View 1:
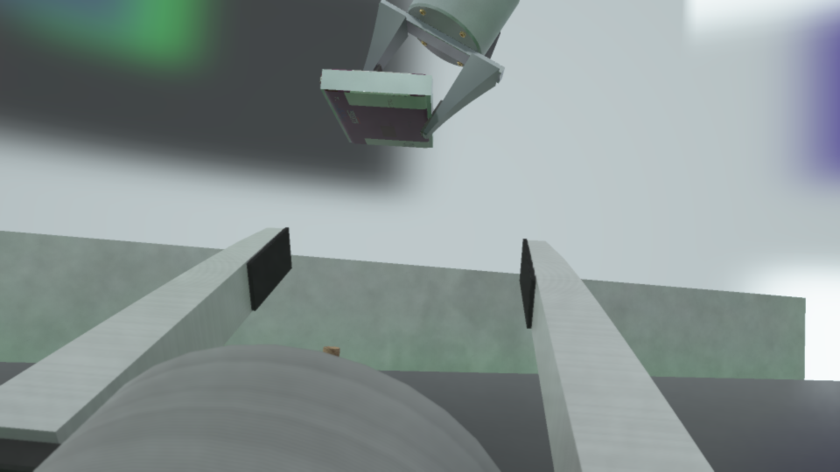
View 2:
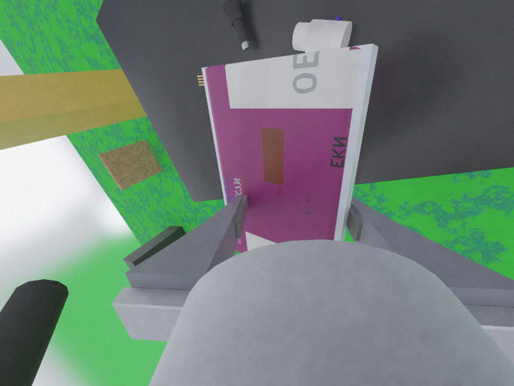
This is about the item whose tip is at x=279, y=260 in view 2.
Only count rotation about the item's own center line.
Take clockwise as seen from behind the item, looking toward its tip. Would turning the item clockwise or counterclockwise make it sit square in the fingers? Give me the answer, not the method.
counterclockwise
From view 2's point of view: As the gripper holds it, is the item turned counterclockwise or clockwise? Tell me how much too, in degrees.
clockwise, 27.9°
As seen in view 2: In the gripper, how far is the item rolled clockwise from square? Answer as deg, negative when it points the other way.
27.9
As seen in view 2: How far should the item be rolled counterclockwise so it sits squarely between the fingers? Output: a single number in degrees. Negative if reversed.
27.9
